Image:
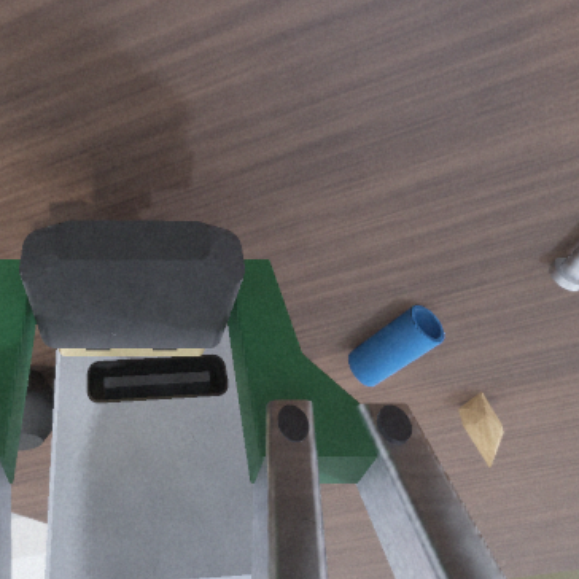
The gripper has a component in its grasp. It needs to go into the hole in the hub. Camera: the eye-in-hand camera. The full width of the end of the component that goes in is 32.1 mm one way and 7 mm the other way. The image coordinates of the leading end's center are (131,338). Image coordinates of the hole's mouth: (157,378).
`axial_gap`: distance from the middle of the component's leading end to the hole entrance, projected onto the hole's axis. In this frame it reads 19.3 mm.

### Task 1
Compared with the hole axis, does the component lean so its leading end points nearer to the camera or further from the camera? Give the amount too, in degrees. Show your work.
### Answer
If it were straight, the component would be seen about 22° from end-on
It's seen about 17° from end-on
Its tail end leans 22 - 17 = 5° nearer to the camera, so its leading end points further from the camera
So: 5° further

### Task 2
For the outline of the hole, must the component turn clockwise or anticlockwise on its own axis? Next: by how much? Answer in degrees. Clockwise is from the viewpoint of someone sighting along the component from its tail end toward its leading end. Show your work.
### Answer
Across its leading end, its midline runs from (59,338) to (203,338)
Matched to the hole, that would run from (58,342) to (203,334)
So it's rolled about 3° clockwise
So: 3° anticlockwise

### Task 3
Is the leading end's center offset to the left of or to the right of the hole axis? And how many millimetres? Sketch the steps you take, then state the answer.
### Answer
Leading end at (131,338), hole at (157,378)
Gap along the axis ≈ 19.3 mm
Pushed straight in, it lands at (131,373)
Its miss has a component of 25.9 px to the left
Scale that way ≈ 4.13 px/mm
Offset = 25.9 / 4.13 = 6.3 mm
So: 6.3 mm left

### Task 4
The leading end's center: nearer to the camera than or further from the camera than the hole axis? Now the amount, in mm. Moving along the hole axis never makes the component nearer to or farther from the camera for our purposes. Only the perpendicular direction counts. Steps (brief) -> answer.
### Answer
Leading end at (131,338), hole at (157,378)
Gap along the axis ≈ 19.3 mm
Pushed straight in, it lands at (131,373)
Its miss has a component of 2.8 px further from the camera
Scale that way ≈ 4.69 px/mm
Offset = 2.8 / 4.69 = 0.6 mm
So: 0.6 mm further
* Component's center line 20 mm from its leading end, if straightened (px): (131,294)
